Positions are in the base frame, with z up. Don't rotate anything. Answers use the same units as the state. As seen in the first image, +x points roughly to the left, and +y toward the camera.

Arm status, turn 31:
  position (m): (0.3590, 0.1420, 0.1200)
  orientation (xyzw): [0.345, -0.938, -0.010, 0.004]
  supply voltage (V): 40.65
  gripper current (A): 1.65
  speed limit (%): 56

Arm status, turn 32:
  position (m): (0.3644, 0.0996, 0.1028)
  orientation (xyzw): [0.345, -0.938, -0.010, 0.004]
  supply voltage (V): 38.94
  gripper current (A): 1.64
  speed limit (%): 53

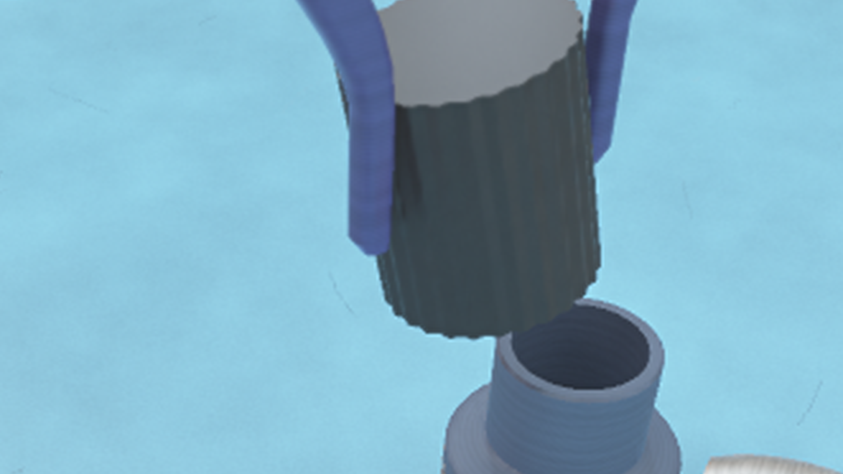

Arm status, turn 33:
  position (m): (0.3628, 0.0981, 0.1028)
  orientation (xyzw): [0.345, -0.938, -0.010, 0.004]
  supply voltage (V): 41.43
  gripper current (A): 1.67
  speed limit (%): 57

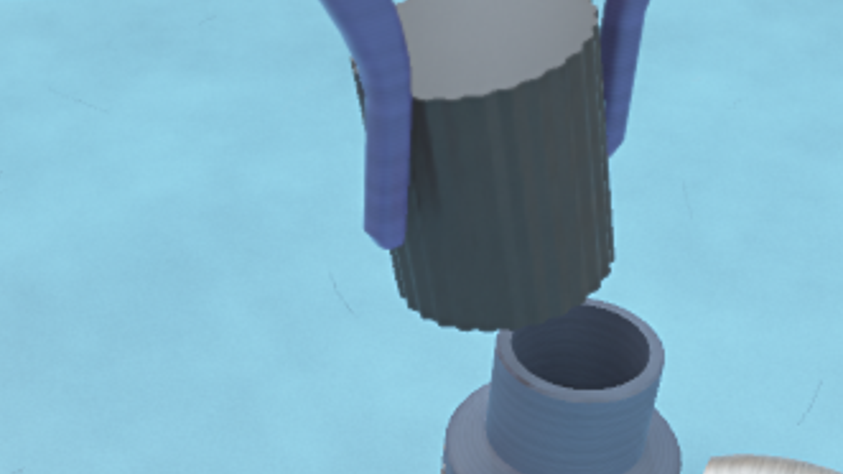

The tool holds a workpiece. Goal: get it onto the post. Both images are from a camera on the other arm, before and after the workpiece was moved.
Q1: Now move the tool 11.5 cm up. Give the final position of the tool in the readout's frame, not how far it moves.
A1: (0.3628, 0.0981, 0.2178)
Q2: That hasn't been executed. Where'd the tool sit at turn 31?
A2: (0.3590, 0.1420, 0.1200)
